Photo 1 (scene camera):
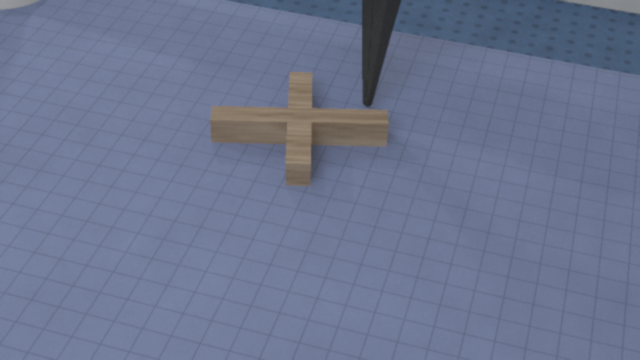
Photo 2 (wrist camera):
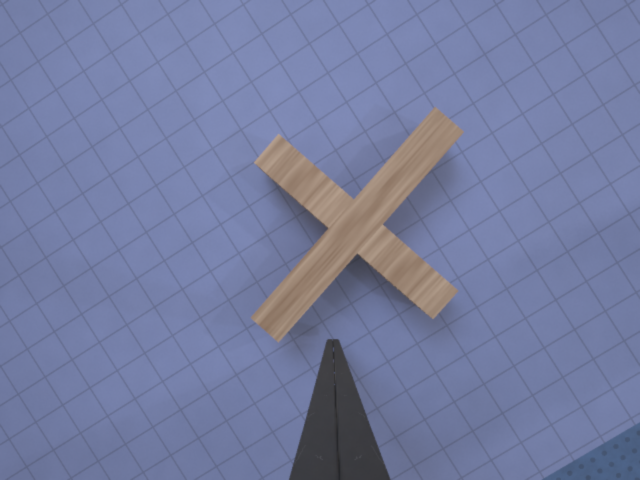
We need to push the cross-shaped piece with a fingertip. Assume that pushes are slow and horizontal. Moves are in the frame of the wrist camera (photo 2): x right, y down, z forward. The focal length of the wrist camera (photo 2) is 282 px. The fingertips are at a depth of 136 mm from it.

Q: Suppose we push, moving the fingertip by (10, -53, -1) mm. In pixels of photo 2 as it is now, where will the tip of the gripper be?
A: (354, 231)

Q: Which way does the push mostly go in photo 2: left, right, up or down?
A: up

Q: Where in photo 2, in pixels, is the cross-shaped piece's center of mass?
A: (353, 226)

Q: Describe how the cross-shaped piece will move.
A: It slides along with almost no turn.
